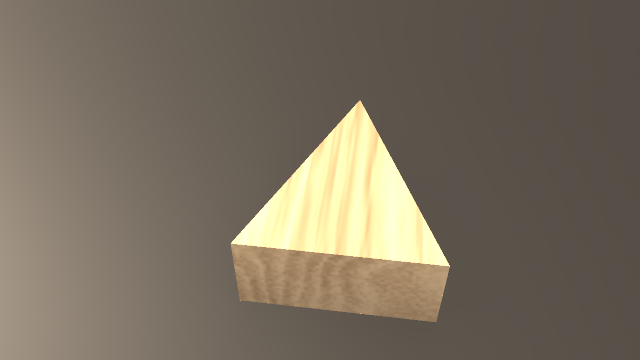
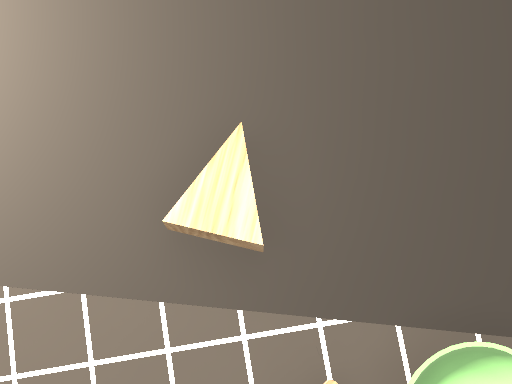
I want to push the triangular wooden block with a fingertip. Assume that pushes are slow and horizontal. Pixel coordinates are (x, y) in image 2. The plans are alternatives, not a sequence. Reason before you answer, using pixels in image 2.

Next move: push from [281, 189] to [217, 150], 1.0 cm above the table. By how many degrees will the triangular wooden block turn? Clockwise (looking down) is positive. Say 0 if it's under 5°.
Center of mass: [223, 200]
Looking along the push, its line passes 2.9 cm right of the center of mass.
Pushing on the right turns it counterclockwise.
Answer: -33

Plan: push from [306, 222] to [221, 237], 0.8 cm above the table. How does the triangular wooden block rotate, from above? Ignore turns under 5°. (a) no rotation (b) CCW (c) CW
Center of mass: [223, 200]
Looking along the push, its line passes 2.4 cm left of the center of mass.
Pushing on the left turns it clockwise.
Answer: c

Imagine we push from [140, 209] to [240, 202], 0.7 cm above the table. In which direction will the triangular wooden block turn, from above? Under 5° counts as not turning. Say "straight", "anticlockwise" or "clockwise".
Center of mass: [223, 200]
Looking along the push, its line passes 0.1 cm right of the center of mass.
The fingertip meets that side 41° from head-on, so it slides along it, and the force ends up right of the center of mass.
That turns it counterclockwise.
Answer: anticlockwise

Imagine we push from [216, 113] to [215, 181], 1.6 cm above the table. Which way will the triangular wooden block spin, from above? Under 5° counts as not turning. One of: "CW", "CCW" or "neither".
Center of mass: [223, 200]
Looking along the push, its line passes 0.6 cm right of the center of mass.
The fingertip meets that side 53° from head-on, so it slides along it, and the force ends up left of the center of mass.
That turns it clockwise.
Answer: CW

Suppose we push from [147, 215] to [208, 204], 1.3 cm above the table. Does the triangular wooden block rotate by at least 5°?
Center of mass: [223, 200]
Looking along the push, its line passes 0.1 cm right of the center of mass.
The fingertip meets that side 47° from head-on, so it slides along it, and the force ends up right of the center of mass.
That turns it counterclockwise.
Answer: Yes.
